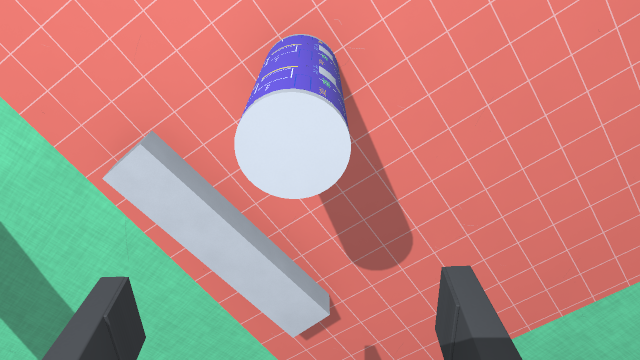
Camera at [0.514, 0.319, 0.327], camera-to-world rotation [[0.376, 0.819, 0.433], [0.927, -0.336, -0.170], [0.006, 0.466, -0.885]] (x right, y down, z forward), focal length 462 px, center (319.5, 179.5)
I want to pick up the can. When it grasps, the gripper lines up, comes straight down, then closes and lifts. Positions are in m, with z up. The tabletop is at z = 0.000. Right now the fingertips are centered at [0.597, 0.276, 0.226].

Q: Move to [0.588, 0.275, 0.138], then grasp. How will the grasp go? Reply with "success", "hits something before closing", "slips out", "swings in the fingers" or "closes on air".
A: closes on air

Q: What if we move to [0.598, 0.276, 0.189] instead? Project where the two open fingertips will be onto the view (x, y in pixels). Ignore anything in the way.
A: [175, 238] and [415, 231]

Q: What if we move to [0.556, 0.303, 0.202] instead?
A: [171, 121] and [473, 111]

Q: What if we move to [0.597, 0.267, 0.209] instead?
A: [133, 280] and [400, 272]
